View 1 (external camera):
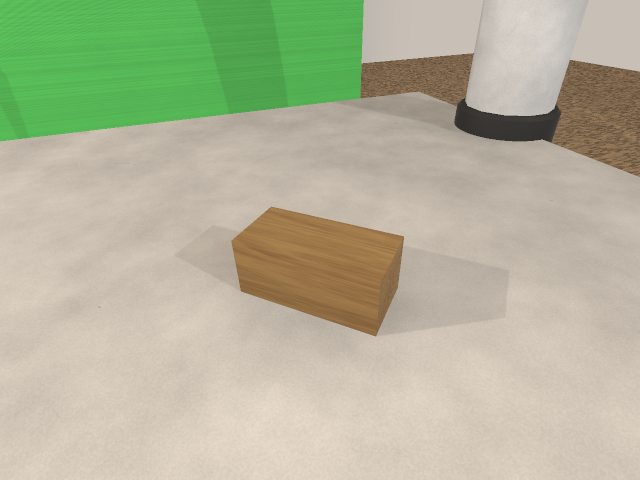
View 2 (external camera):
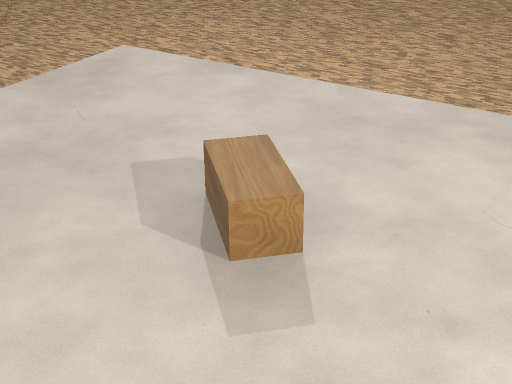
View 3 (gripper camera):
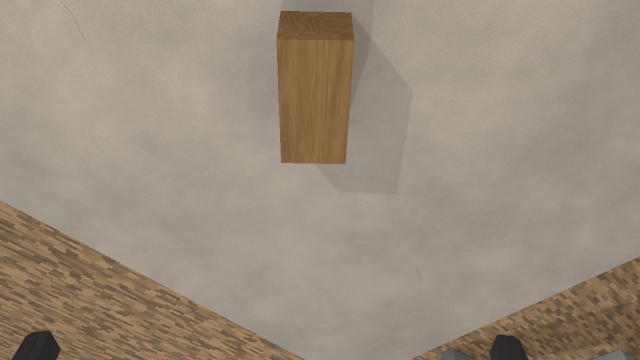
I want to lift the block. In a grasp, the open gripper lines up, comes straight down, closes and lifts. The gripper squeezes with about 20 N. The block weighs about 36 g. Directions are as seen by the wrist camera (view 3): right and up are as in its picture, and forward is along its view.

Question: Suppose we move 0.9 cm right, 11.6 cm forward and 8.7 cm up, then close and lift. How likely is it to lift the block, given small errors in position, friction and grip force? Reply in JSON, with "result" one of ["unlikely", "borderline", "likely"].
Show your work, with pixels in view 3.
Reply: Open fingertips: [201, 79] and [426, 82]
Their height above the table: 0.8 cm
Way in: clear.
The fingers overlap it by 2.0 cm from their tips.
Width at the pads: 3.1 cm
Once gripped, the pads press on it head-on.
Weight: about 36 g
Center of mass: [314, 91], 0.2 cm horizontally from the middle of where it's gripped
The pads can hold that.
Answer: {"result": "likely"}

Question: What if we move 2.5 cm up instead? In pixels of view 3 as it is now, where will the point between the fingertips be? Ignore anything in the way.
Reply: [274, 241]

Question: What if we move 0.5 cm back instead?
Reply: [273, 347]

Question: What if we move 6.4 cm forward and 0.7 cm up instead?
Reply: [290, 266]
